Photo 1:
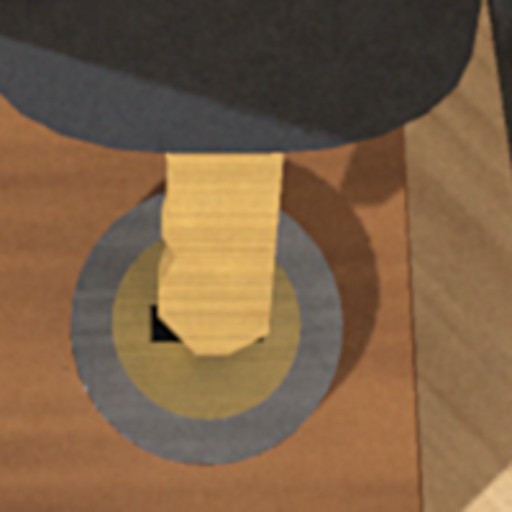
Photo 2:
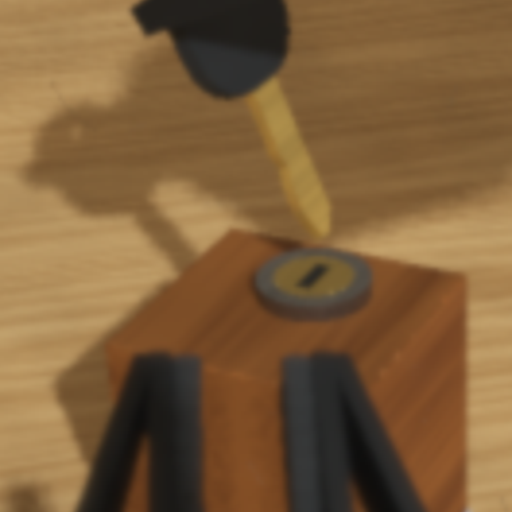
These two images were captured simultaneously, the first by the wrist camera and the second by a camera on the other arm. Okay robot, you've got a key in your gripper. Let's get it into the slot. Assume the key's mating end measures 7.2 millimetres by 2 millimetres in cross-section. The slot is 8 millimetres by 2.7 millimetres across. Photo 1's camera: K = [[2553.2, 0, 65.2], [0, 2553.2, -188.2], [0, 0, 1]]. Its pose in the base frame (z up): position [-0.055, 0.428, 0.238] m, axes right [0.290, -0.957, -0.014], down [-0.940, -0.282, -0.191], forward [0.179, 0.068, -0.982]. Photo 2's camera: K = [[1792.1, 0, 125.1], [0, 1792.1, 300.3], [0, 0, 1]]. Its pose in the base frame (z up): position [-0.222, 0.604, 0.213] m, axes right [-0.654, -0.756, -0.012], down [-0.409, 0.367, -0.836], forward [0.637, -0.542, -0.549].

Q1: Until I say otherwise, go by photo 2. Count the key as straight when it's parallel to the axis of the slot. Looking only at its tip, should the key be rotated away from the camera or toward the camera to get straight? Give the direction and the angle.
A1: Away from the camera, 10°
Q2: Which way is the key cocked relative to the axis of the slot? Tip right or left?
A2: right
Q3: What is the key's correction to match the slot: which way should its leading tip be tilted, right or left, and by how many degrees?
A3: Left, 19 degrees
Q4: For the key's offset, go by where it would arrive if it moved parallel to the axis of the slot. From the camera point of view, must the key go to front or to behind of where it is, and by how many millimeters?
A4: To behind, 0.9 mm
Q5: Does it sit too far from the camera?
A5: No.
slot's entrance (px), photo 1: [206, 322]
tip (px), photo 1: [211, 341]
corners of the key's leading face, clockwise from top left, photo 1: [195, 327], [227, 327], [228, 354], [195, 354]
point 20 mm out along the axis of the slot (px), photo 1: [218, 291]
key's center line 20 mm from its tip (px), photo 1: [218, 190]
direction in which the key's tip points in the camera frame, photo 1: [0.02, 0.62, 0.78]
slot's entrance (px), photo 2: [313, 276]
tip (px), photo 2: [322, 235]
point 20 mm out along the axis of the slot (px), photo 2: [307, 166]
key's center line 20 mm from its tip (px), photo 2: [274, 123]
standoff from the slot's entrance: 8.1 mm
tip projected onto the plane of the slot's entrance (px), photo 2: [324, 278]
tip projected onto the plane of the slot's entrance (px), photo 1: [207, 351]
